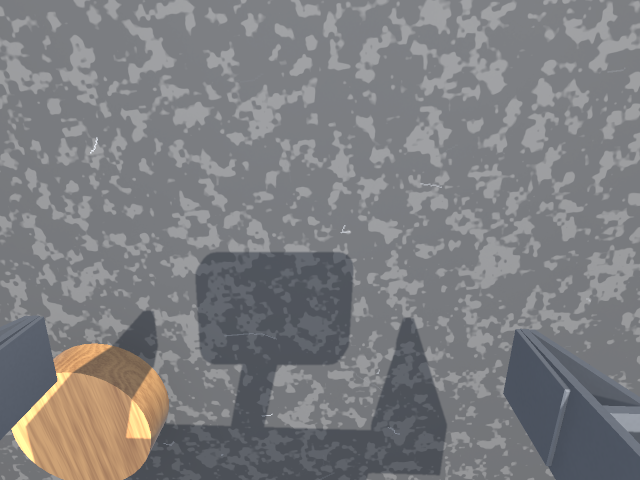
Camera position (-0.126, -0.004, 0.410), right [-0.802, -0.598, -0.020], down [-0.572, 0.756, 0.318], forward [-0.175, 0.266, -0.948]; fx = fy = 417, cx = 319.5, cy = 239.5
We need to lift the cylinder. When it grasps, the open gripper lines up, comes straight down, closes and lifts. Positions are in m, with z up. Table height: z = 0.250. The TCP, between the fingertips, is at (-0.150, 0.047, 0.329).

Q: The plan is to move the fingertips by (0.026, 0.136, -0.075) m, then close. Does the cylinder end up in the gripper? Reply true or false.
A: true
